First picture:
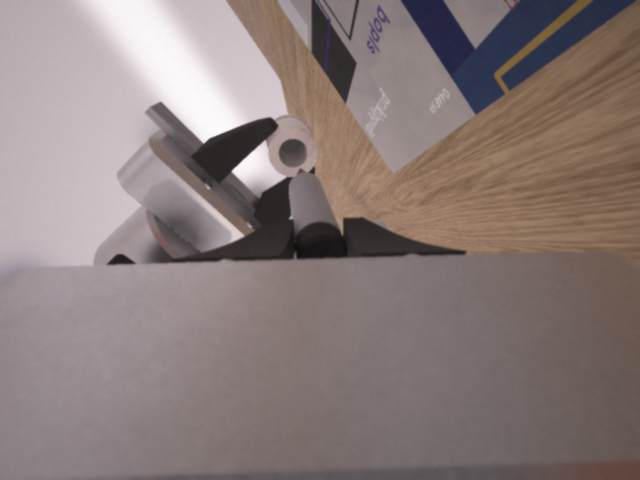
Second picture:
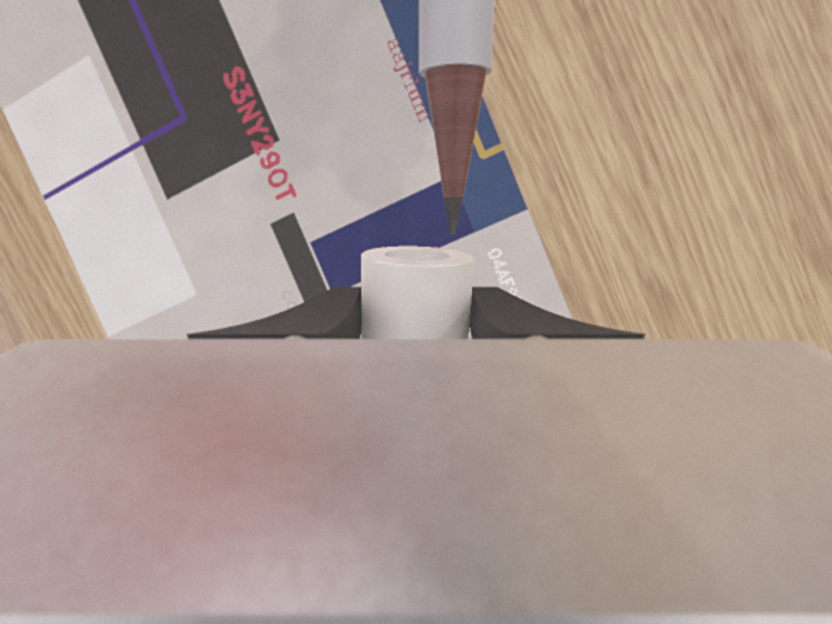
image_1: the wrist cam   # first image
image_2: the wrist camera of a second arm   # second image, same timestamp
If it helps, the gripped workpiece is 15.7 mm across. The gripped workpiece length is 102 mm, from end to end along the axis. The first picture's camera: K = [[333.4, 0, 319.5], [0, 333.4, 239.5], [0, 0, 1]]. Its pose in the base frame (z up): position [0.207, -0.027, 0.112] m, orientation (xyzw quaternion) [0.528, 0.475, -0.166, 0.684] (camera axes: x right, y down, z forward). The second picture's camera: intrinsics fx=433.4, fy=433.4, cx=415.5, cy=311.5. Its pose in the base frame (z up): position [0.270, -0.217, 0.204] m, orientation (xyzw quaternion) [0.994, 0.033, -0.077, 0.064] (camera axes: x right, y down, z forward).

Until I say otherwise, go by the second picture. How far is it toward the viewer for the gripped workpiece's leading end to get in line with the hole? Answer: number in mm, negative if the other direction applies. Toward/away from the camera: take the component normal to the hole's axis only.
-1.8

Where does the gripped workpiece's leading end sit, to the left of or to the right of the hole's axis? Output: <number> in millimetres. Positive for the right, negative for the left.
8.5

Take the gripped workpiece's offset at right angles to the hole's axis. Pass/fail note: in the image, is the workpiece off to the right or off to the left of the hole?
Off to the right

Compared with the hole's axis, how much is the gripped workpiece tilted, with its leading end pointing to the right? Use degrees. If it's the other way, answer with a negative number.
2

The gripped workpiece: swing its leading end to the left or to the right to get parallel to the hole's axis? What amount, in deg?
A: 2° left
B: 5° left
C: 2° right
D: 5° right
A
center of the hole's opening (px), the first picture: (293, 153)
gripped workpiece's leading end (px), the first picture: (300, 169)
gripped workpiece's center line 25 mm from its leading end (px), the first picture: (303, 182)
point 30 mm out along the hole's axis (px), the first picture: (297, 168)
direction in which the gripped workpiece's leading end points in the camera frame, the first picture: [-0.12, -0.45, 0.89]
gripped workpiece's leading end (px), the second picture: (452, 233)
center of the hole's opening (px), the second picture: (417, 254)
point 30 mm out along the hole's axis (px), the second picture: (421, 124)
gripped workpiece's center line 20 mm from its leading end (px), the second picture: (454, 145)
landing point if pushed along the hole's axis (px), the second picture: (451, 257)
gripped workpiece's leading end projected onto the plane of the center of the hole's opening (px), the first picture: (299, 166)
